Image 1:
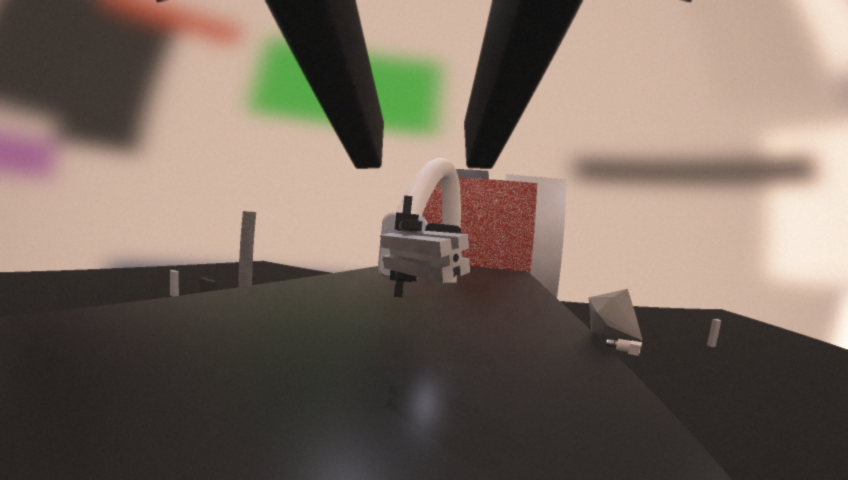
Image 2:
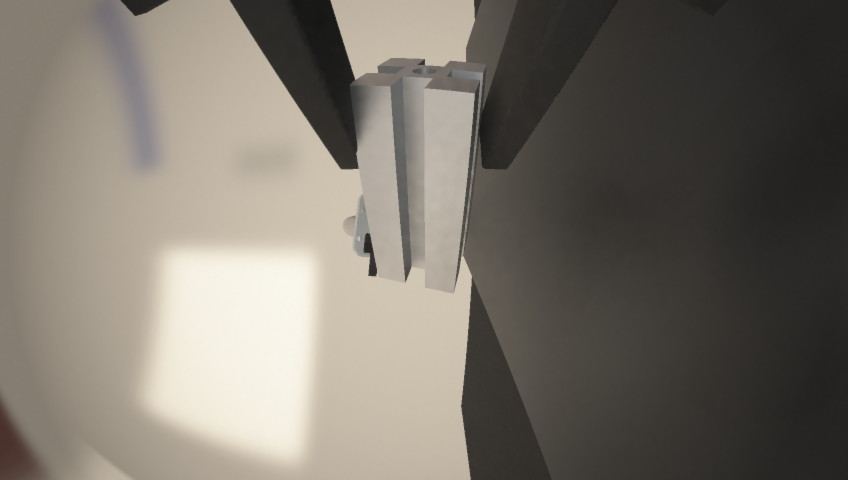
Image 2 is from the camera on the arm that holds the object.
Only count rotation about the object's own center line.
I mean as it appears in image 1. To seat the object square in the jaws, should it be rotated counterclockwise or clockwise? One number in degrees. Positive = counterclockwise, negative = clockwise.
-15

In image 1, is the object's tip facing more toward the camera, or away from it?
toward

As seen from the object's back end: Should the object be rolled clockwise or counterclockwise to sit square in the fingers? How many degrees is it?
counterclockwise, 15°

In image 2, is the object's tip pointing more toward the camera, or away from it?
away
